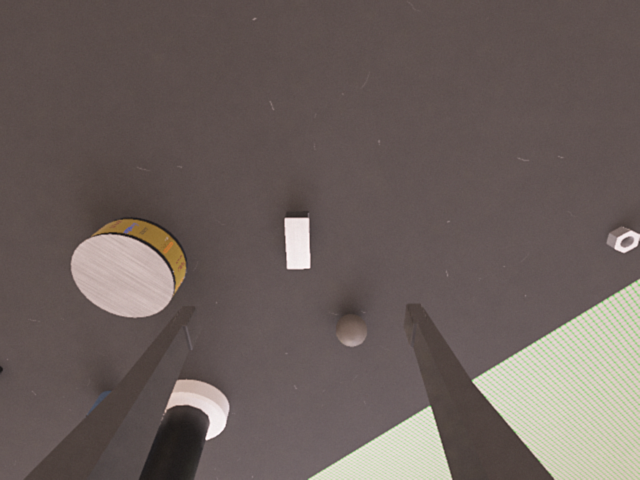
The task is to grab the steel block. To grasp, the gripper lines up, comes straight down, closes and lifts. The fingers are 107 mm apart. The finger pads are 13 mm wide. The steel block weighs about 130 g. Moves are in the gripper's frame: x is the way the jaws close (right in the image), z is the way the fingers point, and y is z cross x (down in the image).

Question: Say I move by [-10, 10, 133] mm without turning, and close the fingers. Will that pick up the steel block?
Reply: Yes.
